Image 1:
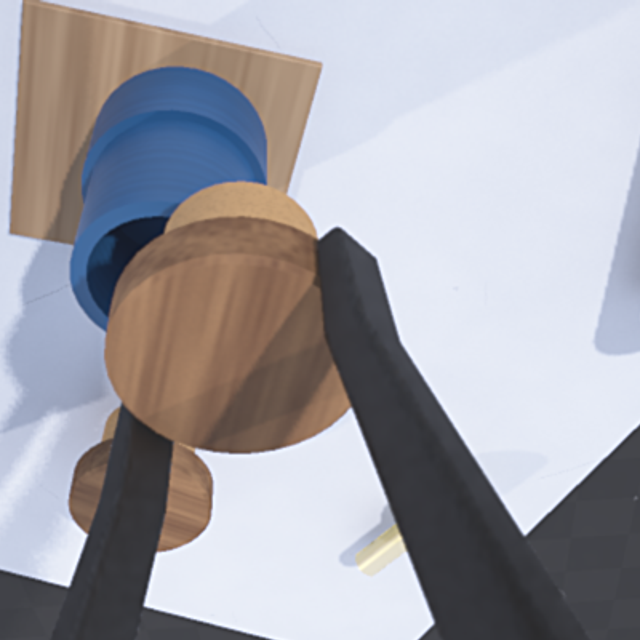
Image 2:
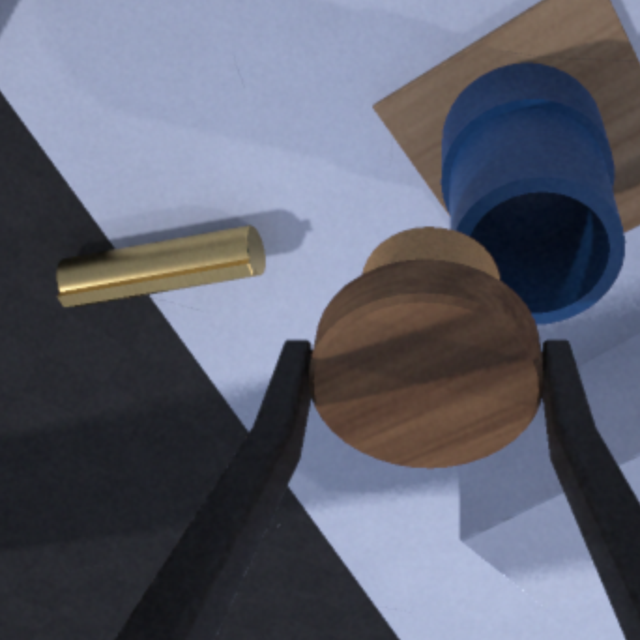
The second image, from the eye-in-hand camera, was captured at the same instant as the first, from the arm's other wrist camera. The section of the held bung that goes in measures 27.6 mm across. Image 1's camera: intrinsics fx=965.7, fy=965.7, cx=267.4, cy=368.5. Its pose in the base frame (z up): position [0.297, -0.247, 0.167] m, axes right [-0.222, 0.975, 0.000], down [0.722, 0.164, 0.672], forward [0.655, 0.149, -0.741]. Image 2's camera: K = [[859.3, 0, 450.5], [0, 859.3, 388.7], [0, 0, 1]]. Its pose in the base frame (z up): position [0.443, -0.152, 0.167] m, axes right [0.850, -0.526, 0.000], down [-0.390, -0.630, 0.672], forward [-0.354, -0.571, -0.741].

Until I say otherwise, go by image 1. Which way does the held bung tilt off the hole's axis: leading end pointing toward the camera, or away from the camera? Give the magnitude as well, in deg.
0°
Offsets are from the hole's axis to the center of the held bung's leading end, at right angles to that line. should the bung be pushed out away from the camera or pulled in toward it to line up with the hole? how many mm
pushed out away from the camera, 16.3 mm
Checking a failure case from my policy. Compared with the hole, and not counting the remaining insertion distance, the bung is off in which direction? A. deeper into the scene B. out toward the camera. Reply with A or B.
B
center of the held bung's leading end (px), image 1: [241, 250]
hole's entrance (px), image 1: [163, 281]
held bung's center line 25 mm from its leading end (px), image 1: [238, 347]
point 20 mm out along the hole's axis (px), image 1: [153, 351]
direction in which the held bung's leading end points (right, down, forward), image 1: [0.00, -0.67, 0.75]
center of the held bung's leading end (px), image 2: [430, 286]
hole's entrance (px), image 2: [537, 256]
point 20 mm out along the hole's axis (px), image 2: [545, 317]
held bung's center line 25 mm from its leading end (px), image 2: [427, 374]
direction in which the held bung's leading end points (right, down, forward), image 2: [0.01, -0.67, 0.74]
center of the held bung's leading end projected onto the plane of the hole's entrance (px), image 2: [431, 254]
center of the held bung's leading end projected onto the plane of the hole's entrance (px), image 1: [242, 214]
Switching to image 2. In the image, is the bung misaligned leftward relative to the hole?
Yes
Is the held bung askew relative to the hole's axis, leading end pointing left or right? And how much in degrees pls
0°
